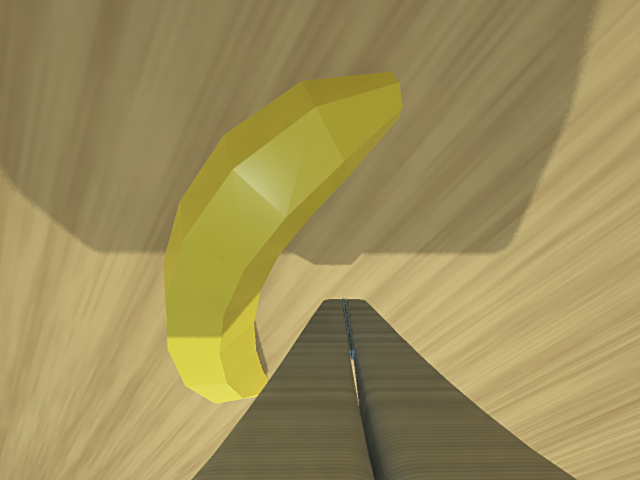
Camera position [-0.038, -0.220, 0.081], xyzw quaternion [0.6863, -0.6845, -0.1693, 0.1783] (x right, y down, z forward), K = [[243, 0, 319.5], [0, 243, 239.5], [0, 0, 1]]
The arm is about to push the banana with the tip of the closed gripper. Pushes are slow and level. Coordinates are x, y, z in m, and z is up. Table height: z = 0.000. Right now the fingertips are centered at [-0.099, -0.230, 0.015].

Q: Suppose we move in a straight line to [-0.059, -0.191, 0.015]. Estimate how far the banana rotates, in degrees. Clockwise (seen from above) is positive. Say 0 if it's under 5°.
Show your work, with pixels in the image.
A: The push goes from [344, 302] to [211, 194].
In the image, it goes mostly left.
The center of mass is at [237, 281]. Projected to the push's height, it's at [235, 285].
The push's line passes above the center of mass.
Pushing left, above the center of mass, turns it counterclockwise.
Answer: -26
